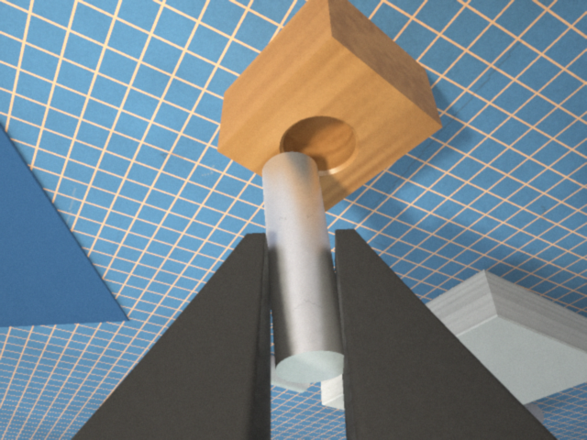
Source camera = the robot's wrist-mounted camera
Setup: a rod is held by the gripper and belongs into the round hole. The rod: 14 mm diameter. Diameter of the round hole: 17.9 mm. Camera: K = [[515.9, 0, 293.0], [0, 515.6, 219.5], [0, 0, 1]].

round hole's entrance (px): [319, 147]
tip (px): [289, 172]
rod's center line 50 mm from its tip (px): [311, 358]
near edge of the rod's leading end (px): [288, 152]
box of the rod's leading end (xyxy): [262, 151, 317, 191]
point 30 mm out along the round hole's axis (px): [325, 246]
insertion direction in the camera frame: [-0.01, -0.77, 0.64]
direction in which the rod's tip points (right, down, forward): [-0.09, -0.76, 0.64]
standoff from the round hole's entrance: 2 mm
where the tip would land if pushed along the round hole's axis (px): [289, 168]

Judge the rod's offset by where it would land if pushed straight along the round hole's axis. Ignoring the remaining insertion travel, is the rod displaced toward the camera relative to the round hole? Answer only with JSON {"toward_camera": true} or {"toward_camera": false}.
{"toward_camera": false}

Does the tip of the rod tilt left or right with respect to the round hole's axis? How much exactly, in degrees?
left, 4 deg

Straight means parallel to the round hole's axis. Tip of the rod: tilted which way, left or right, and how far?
4° to the left

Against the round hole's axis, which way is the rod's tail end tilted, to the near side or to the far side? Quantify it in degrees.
0 deg
